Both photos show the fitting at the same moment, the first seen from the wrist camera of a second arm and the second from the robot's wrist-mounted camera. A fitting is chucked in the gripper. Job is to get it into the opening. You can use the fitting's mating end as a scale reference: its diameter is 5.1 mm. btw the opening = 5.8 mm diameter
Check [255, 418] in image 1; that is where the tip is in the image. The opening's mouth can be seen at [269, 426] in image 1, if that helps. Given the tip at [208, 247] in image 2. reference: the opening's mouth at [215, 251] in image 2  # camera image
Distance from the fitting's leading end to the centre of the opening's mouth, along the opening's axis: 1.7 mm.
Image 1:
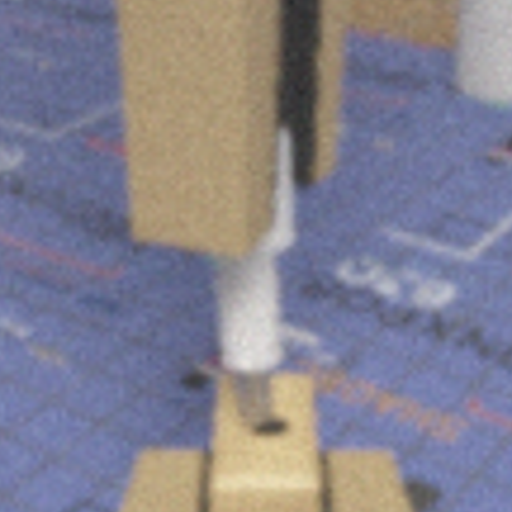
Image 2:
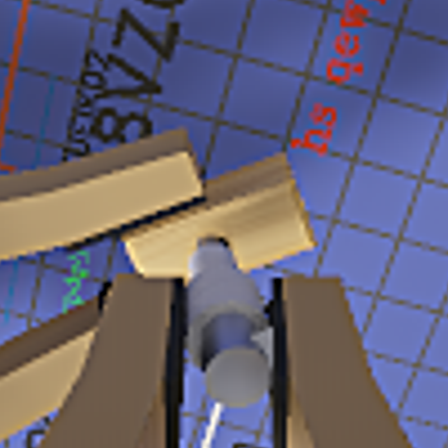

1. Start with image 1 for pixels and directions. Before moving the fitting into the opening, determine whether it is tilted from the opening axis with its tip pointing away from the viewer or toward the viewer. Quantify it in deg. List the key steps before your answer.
Tip at [255, 418]
20 mm back along its center line: [246, 282]
If it were straight, that would be at [255, 285]
The difference has a component of 3.0 px away from the viewer
At about 2.68 px/mm, that's 3.0 / 2.68 = 1.1 mm
Its tail end leans asin(1.1 / 20) = 3° that way, so its tip points toward the viewer
So: toward, 3 degrees
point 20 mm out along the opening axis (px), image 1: [269, 294]
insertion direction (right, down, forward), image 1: [0.00, 0.88, 0.48]
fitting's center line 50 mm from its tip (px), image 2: [236, 370]
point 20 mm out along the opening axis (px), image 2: [221, 300]
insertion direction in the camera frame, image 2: [-0.06, -0.40, 0.92]
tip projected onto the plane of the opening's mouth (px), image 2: [208, 243]
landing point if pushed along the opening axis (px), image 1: [255, 428]
